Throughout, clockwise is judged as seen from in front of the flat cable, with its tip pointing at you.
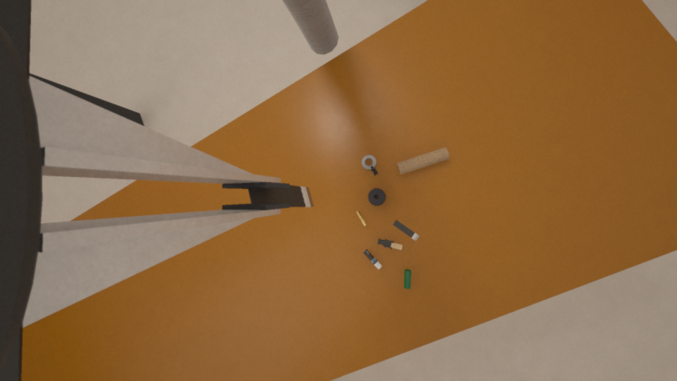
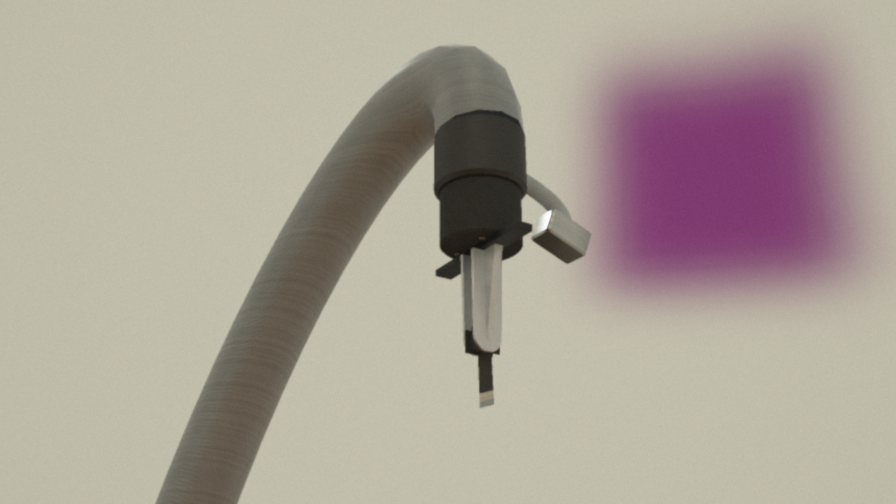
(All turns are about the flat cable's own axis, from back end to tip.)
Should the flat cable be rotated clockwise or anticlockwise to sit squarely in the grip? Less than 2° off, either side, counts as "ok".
anticlockwise
